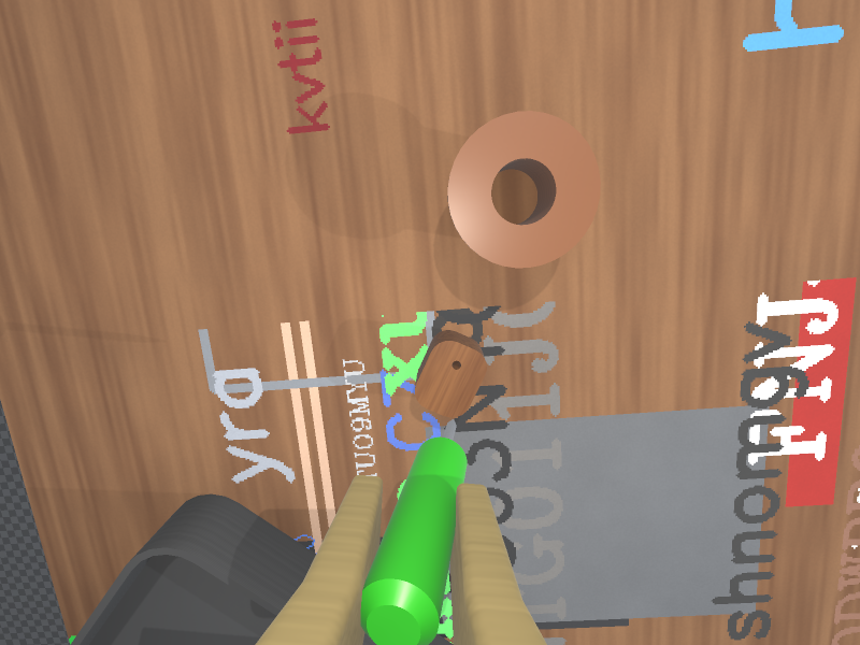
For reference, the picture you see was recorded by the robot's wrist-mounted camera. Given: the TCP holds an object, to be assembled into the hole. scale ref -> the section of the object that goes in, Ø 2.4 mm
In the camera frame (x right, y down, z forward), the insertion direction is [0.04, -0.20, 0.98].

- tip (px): (453, 419)
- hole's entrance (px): (456, 365)
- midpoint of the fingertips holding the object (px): (417, 523)
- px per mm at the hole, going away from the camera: 3.0
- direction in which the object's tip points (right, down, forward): [0.18, -0.20, 0.96]
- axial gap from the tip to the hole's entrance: 27 mm
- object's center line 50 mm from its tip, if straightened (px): (463, 553)
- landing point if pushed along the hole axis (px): (450, 384)
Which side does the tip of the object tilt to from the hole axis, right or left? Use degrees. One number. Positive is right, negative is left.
8
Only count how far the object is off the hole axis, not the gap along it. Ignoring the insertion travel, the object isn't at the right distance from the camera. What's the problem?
It's too far from the camera.
